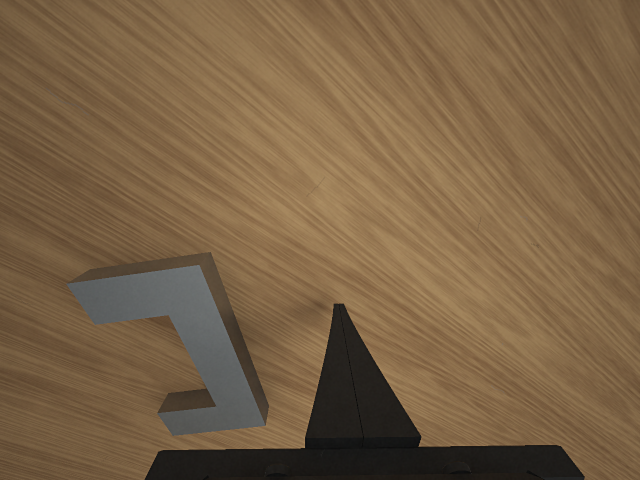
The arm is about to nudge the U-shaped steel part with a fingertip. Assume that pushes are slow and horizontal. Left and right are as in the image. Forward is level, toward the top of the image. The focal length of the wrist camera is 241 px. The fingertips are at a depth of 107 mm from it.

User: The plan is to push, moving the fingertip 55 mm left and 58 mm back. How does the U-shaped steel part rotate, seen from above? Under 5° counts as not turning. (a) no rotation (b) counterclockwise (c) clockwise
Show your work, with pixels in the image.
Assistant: The push goes from (338, 310) to (232, 396).
In the image, it goes mostly left.
The center of mass is at (200, 356).
The push's line passes below the center of mass.
Pushing left, below the center of mass, turns it clockwise.
Answer: c
